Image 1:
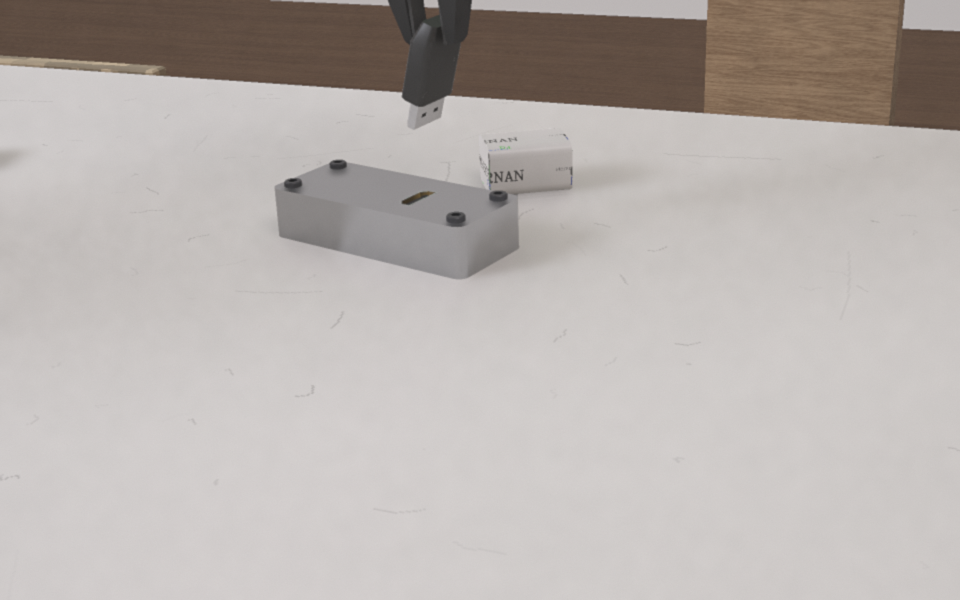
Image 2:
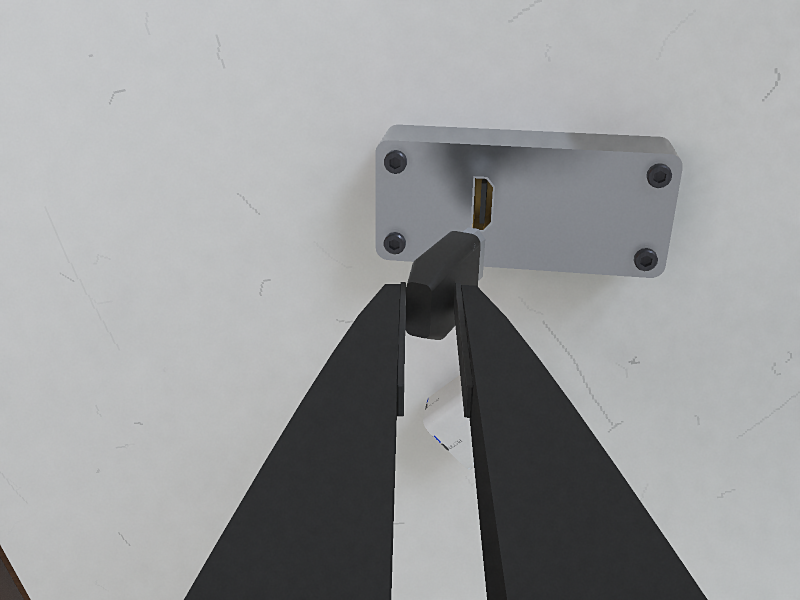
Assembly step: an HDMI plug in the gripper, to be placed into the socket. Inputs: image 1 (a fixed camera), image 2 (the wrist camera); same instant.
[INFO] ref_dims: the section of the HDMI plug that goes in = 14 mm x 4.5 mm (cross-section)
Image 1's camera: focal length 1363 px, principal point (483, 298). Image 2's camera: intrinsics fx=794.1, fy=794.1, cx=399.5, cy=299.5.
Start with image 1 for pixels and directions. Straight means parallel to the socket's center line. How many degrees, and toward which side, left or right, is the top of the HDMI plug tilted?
11.6 degrees, right
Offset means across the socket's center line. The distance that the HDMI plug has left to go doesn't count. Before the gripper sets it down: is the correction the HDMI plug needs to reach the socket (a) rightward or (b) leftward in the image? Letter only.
b
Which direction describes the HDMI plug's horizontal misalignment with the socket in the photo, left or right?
Right
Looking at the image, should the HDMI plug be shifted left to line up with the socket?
Yes
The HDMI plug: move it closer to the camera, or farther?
Closer
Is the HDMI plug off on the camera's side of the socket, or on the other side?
the other side
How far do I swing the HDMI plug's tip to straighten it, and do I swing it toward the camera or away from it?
11.9°, toward the camera
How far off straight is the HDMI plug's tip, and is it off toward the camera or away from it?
11.9°, away from the camera
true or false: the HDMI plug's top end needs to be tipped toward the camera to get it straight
false
